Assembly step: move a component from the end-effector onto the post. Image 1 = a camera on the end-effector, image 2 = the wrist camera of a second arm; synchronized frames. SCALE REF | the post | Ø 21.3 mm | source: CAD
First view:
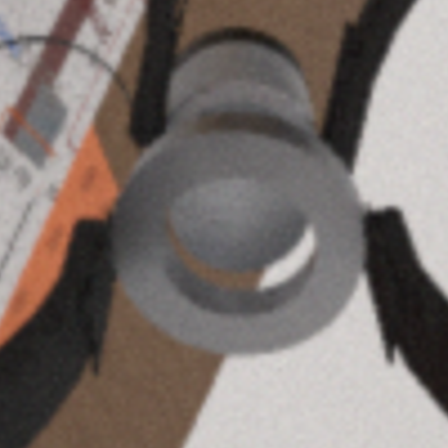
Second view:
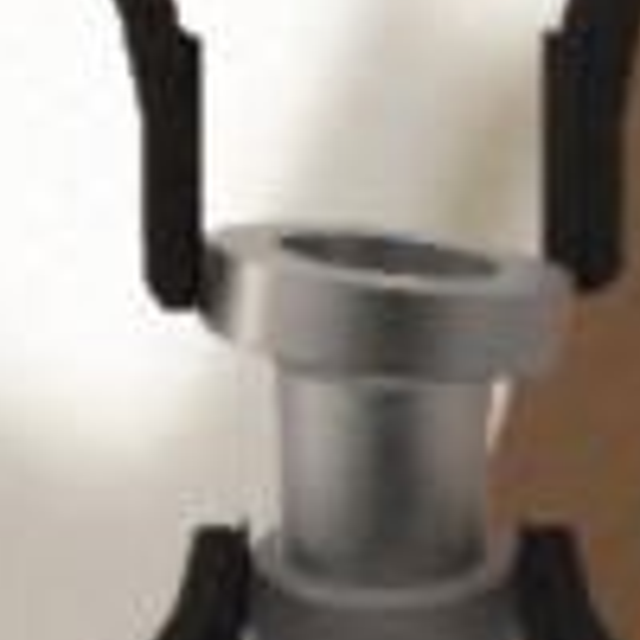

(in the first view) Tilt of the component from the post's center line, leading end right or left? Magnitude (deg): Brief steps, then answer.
Leading end at (241,224)
10 mm back along its center line: (234,255)
If it were straight, that would be at (243,256)
The difference has a component of 8.5 px left
At about 7.16 px/mm, that's 8.5 / 7.16 = 1.2 mm
Its tail end leans asin(1.2 / 10) = 7° that way, so its leading end points right
=> Right, 7°
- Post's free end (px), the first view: (240,211)
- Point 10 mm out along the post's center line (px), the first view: (241,242)
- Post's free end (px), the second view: (384,360)
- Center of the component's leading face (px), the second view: (380,335)
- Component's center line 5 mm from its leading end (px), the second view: (386,286)
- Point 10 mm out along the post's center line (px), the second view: (384,260)
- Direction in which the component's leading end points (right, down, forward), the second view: [-0.12, 0.99, 0.07]
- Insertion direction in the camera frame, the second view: [0.00, 1.00, 0.09]
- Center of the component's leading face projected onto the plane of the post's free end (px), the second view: (380,358)
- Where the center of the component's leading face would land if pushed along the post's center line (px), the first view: (241,218)

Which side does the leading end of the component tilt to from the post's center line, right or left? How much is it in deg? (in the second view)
Left, 7°

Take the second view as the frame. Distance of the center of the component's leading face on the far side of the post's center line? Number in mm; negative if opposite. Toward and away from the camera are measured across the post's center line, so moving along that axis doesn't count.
1.1
